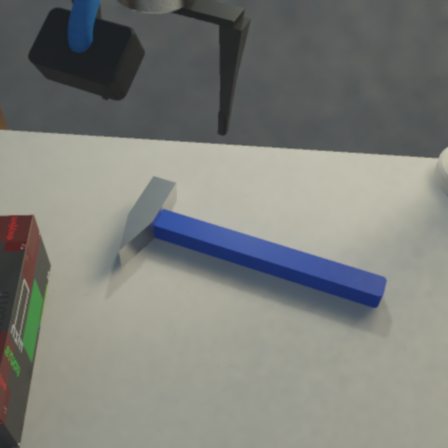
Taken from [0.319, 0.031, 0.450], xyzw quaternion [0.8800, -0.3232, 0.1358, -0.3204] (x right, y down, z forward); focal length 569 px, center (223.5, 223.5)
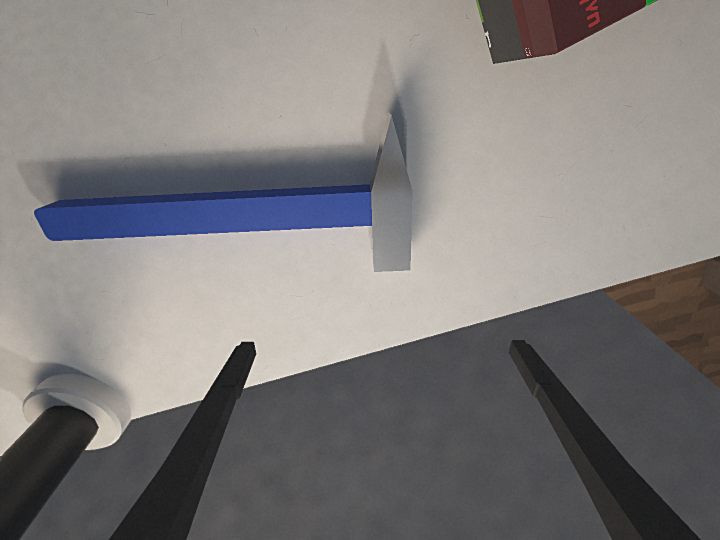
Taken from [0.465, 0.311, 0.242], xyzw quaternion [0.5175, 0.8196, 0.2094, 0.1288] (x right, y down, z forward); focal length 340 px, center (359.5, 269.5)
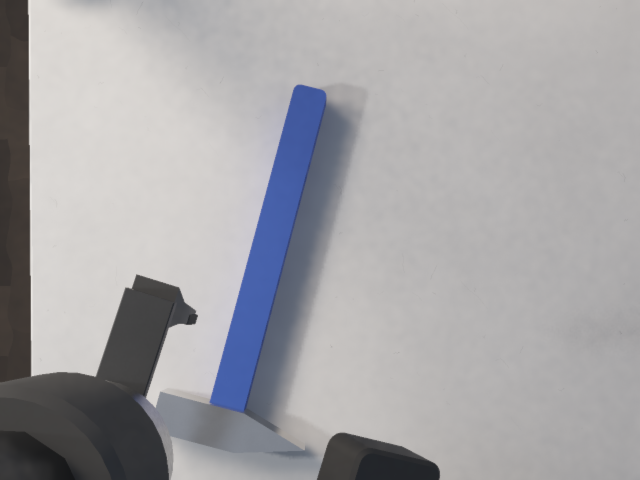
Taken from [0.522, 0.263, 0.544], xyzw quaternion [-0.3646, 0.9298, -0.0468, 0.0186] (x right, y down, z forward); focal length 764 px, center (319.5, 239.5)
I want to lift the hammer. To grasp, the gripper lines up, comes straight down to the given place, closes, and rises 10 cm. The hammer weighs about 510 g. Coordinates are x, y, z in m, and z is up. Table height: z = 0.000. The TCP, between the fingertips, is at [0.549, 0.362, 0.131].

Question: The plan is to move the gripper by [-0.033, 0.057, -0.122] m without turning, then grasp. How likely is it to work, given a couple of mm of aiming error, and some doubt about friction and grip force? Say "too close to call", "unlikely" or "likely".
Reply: unlikely

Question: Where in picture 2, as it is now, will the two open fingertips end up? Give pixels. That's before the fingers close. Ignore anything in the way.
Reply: [388, 228] and [535, 228]

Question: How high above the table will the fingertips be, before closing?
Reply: 0.008 m
